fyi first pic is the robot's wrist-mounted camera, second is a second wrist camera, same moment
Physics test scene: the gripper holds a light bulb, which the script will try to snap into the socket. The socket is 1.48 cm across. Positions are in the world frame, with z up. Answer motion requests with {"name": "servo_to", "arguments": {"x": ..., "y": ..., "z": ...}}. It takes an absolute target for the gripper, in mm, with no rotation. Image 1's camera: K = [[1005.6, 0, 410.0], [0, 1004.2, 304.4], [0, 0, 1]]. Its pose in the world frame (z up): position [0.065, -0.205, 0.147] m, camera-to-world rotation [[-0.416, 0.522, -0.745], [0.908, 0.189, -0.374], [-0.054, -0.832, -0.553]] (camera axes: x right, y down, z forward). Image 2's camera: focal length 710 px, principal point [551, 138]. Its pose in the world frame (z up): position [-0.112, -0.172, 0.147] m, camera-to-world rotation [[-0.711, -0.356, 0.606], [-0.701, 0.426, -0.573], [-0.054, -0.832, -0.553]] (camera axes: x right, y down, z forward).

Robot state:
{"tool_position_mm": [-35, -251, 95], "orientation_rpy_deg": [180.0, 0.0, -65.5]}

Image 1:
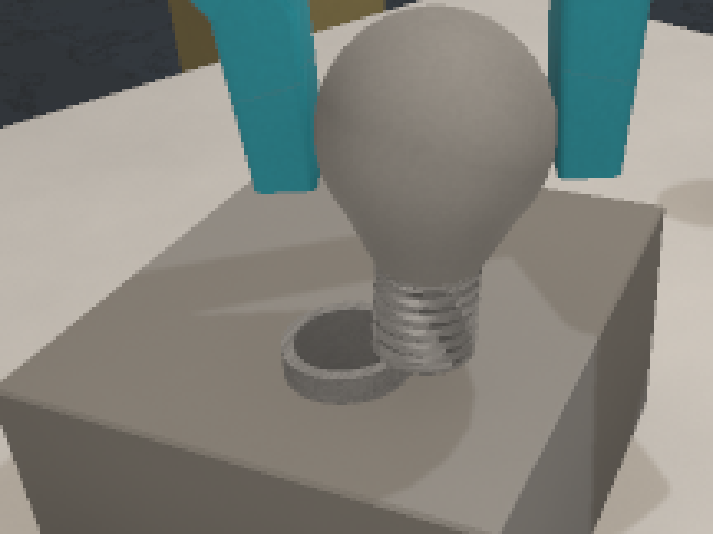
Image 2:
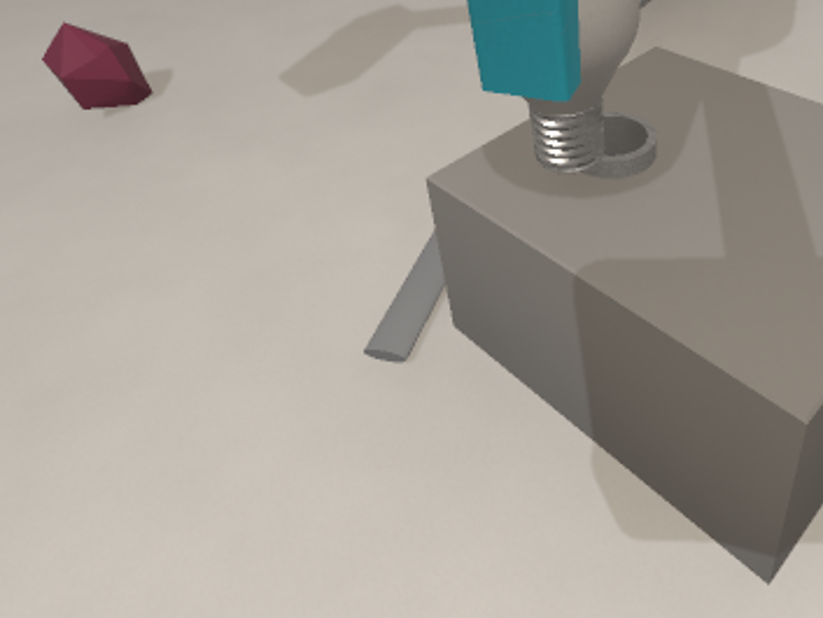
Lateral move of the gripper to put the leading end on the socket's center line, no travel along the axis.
{"name": "servo_to", "arguments": {"x": -35, "y": -263, "z": 95}}
